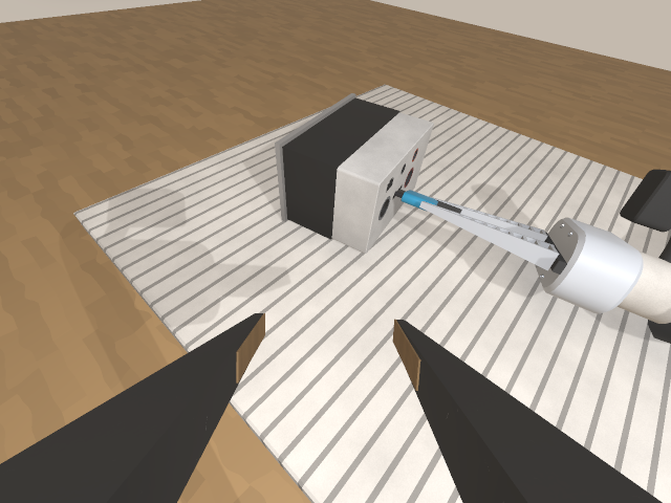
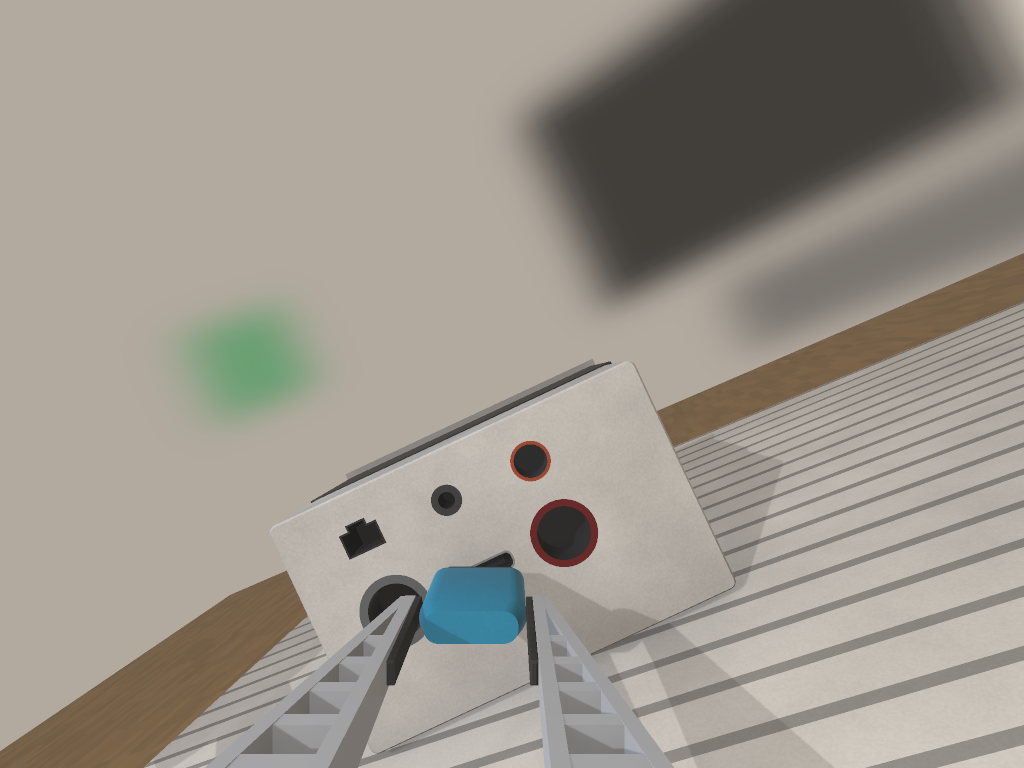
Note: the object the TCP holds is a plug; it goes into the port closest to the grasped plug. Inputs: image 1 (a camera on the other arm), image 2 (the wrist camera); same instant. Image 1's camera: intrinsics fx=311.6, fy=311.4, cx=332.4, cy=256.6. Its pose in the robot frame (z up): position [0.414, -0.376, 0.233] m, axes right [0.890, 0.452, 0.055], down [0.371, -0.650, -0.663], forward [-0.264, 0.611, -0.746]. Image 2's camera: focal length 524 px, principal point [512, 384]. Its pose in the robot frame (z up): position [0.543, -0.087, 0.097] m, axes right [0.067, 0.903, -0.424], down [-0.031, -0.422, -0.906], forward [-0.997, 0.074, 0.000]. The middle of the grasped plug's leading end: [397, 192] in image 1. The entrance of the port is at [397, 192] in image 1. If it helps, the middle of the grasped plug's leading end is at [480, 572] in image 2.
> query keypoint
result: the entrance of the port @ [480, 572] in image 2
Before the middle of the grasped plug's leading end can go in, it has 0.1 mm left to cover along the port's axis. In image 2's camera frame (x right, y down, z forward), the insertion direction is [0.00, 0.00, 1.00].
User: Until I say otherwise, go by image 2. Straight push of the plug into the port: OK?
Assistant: Not yet. Twist the plug 25° counterclockwise, as seen from its back end. Then slide it straight in.
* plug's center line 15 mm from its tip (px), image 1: [411, 197]
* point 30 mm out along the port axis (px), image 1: [425, 202]
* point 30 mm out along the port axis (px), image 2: [473, 611]
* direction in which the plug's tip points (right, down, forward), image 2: [0.00, 0.00, 1.00]
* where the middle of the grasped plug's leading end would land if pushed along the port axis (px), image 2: [480, 572]
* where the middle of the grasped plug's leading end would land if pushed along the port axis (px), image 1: [397, 192]
